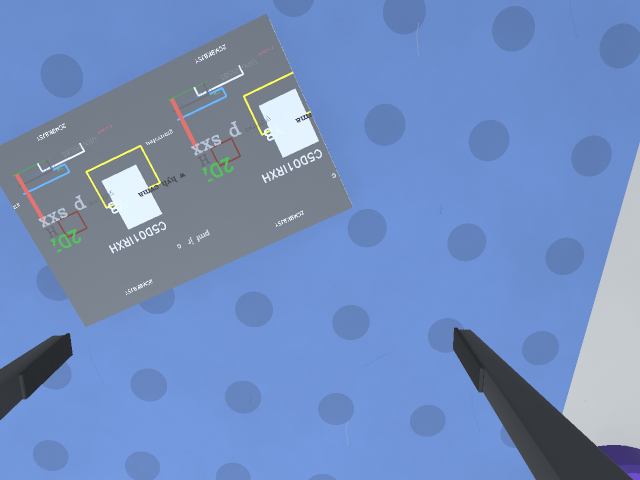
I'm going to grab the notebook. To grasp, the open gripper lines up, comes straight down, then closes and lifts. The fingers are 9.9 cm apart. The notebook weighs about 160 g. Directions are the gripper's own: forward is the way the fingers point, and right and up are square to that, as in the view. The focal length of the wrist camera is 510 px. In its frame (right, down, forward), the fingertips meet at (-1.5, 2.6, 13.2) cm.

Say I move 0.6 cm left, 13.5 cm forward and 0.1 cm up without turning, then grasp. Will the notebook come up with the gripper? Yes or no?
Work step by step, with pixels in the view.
Open fingertips: (181, 231) and (372, 228)
Their height above the table: 0.4 cm
Way in: a finger hits the notebook at (176, 239).
Answer: No
